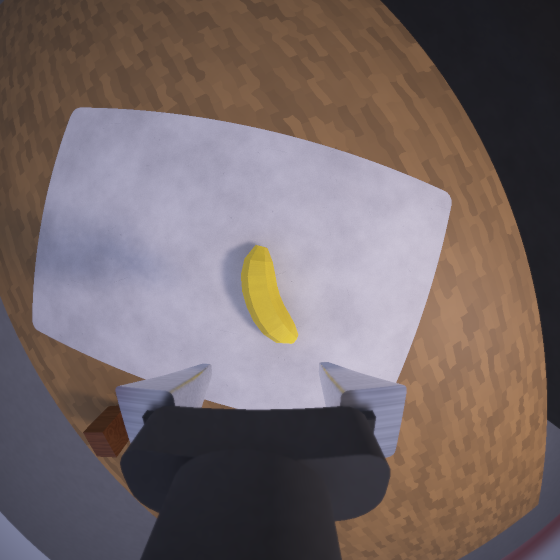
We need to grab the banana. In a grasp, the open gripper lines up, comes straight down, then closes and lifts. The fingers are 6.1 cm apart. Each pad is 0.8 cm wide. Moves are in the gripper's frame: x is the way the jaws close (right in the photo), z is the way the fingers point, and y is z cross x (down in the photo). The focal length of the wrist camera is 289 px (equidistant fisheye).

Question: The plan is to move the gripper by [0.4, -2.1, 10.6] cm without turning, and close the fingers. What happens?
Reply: It's held firmly, and lifts cleanly.
